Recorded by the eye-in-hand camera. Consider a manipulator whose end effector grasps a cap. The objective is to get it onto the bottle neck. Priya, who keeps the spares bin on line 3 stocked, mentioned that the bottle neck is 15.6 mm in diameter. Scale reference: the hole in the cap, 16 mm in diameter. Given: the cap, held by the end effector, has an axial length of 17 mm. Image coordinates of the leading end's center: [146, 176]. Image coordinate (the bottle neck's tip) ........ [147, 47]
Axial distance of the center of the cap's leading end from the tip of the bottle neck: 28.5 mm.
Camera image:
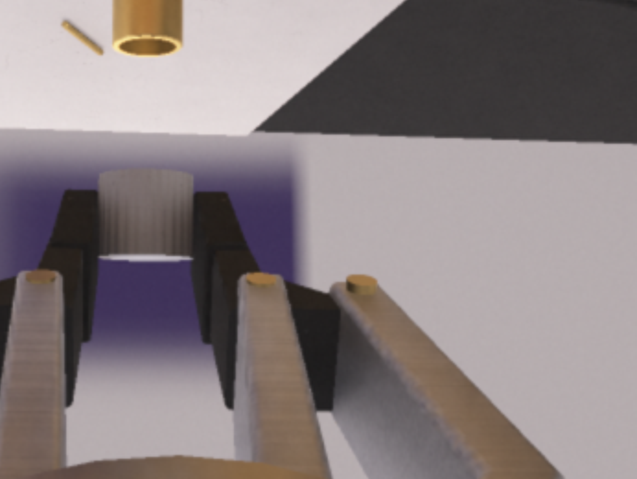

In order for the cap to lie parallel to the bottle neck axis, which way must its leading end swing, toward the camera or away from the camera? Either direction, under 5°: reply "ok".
ok
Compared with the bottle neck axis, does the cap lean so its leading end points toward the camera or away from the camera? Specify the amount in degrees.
0°
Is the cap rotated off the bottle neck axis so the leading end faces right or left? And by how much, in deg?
0°
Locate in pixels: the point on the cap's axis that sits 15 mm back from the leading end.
[145, 246]
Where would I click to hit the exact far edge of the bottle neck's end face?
[147, 57]
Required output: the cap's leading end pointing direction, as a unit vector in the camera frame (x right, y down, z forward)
[0.01, -0.99, 0.16]
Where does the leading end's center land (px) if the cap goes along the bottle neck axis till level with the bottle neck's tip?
[147, 46]
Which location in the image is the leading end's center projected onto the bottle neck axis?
[146, 176]
